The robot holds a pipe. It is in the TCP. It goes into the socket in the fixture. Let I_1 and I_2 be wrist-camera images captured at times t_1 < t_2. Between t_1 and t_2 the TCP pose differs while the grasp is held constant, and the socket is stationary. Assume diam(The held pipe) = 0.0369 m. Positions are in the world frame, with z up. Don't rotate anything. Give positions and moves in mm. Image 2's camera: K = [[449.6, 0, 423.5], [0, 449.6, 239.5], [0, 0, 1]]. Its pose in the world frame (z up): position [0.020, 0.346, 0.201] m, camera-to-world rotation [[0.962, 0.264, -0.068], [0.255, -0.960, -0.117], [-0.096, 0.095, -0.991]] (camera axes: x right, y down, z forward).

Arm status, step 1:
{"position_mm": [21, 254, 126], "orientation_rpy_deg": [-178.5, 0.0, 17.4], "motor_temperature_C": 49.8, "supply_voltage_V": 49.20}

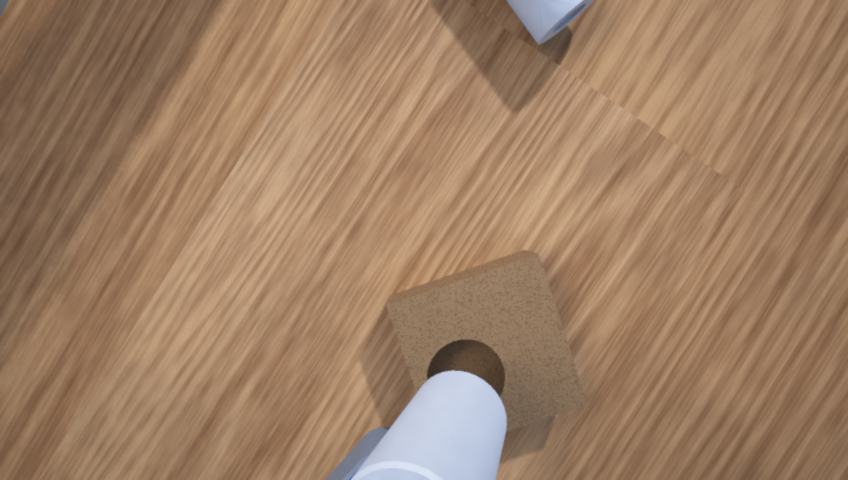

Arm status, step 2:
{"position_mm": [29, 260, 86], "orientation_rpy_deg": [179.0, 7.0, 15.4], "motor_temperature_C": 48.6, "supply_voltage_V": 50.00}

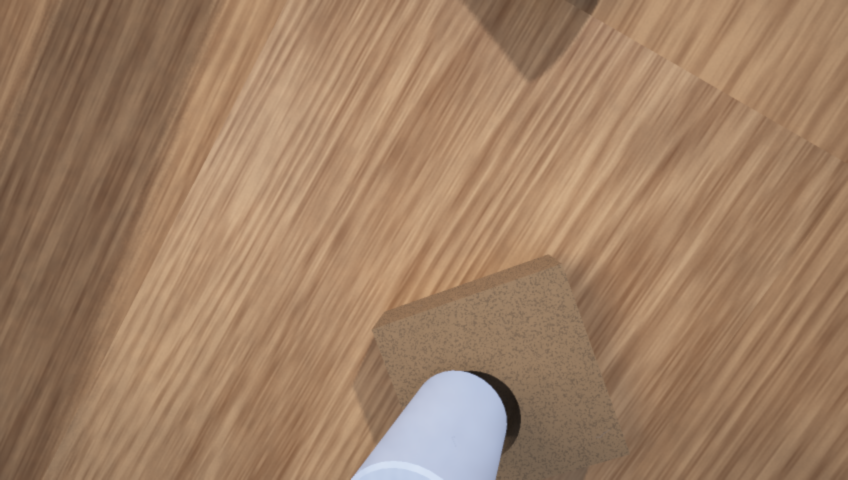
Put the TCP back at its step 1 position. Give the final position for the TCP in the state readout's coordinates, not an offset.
[21, 254, 126]

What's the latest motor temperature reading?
48.6 C
